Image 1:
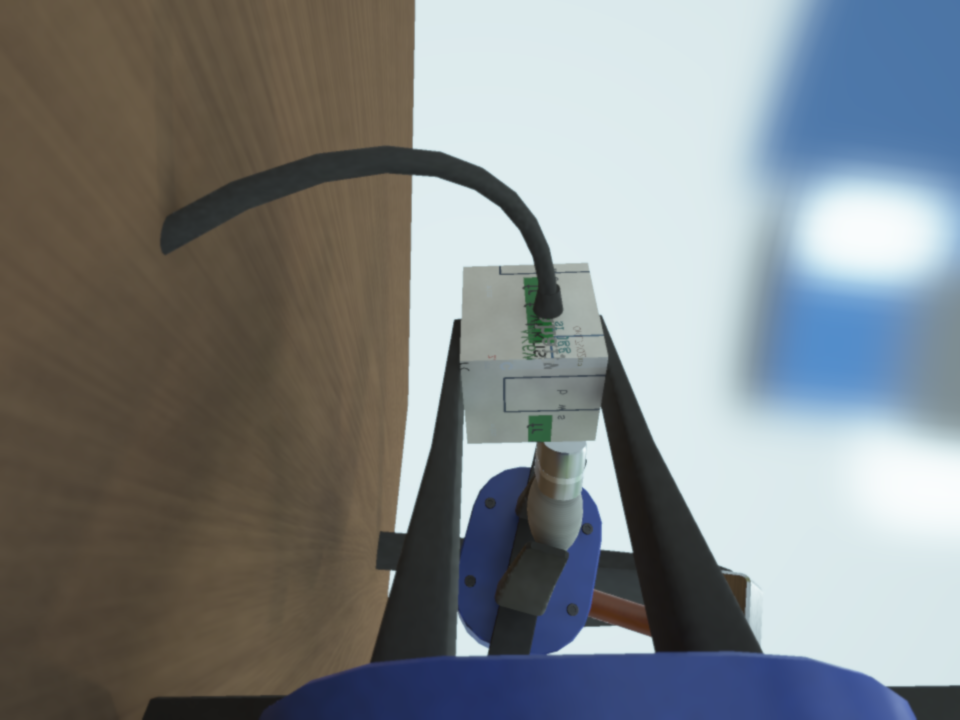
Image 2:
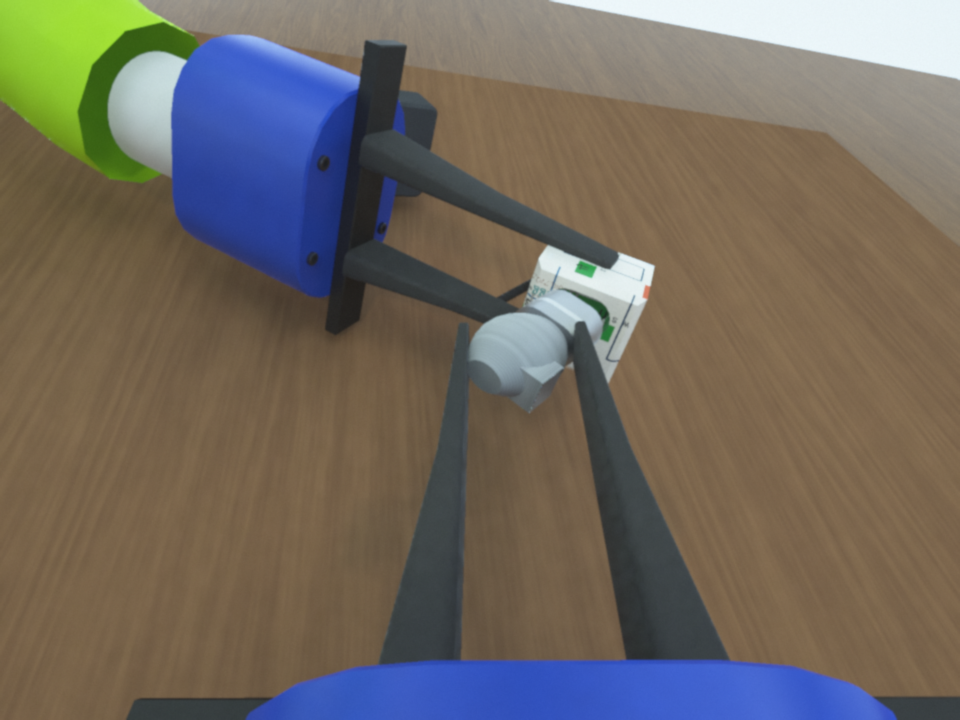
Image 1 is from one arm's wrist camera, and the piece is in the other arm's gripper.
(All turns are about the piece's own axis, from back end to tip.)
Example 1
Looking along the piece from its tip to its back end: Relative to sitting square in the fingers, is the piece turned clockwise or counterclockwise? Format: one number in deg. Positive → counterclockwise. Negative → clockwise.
21
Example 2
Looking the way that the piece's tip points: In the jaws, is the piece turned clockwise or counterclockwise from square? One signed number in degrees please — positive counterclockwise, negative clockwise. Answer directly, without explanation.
-21
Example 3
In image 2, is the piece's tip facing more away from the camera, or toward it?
away
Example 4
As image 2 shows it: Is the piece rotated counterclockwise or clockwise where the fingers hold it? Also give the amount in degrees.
21° clockwise
